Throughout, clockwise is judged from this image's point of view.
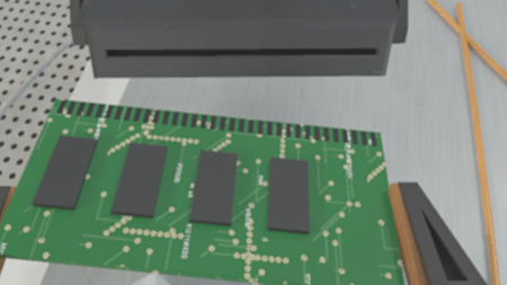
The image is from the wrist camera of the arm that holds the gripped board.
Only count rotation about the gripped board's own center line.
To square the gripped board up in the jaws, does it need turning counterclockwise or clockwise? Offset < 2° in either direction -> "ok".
Counterclockwise
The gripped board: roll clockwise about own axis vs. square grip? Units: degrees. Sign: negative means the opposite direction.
3.4
